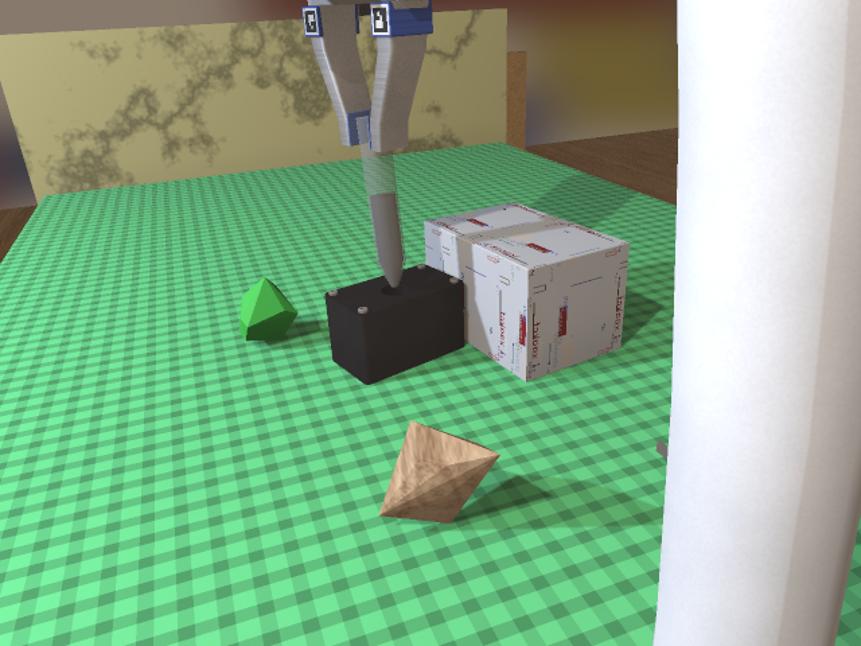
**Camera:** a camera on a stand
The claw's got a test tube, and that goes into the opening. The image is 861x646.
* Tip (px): (395, 286)
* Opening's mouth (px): (395, 289)
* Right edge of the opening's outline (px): (409, 288)
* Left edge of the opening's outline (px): (380, 290)
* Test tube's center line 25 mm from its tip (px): (390, 250)
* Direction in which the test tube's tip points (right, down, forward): [0.11, 0.93, 0.35]
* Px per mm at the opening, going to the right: 1.5
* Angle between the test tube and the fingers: 6 degrees
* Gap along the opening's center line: 0.0043 m
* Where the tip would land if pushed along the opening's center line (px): (395, 292)

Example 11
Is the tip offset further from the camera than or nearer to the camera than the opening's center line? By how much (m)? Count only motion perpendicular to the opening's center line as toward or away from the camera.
Unclear from this view: probably between 0.0090 m nearer and 0.0010 m further. A closer look or another angle would help.

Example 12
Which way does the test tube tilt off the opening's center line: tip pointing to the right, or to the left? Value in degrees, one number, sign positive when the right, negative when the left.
4

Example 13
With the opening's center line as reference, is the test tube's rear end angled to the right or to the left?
Left

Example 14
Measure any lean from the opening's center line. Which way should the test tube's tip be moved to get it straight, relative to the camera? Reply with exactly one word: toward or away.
away

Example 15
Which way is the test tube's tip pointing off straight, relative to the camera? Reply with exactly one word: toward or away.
toward
